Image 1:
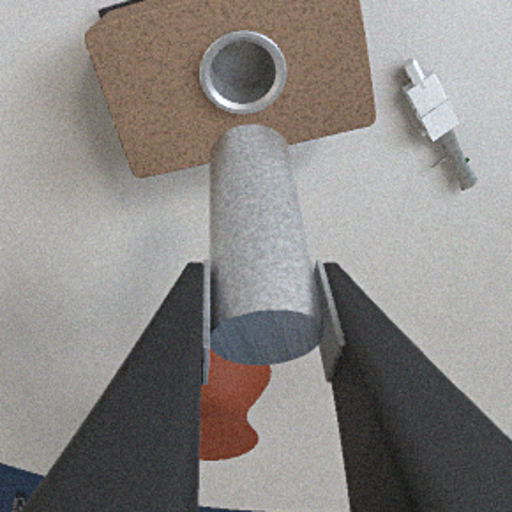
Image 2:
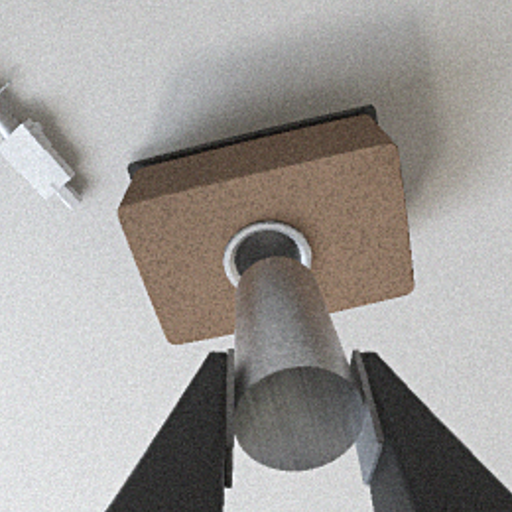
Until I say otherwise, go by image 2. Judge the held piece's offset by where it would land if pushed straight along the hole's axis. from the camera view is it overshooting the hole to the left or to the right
to the right

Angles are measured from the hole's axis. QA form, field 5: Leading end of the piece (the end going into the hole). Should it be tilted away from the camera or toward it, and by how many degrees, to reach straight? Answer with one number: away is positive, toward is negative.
-11°

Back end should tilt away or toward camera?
away

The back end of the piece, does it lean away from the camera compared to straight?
No

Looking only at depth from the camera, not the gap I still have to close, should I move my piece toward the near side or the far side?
Toward the far side.

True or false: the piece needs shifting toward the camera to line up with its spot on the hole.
False

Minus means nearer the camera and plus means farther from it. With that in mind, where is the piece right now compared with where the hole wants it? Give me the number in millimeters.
-9.1 mm
